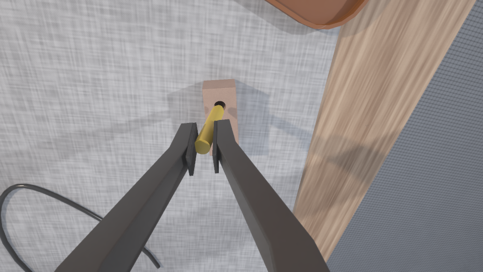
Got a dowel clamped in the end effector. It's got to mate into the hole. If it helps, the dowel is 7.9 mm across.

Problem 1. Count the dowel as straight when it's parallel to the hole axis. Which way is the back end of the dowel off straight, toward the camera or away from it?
Toward the camera, by 2°.

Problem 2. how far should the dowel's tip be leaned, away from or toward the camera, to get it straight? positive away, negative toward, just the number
-2°

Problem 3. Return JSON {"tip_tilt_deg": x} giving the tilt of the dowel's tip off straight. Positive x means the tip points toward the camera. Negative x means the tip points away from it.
{"tip_tilt_deg": -2}

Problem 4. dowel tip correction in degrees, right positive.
-8

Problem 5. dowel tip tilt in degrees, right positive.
8
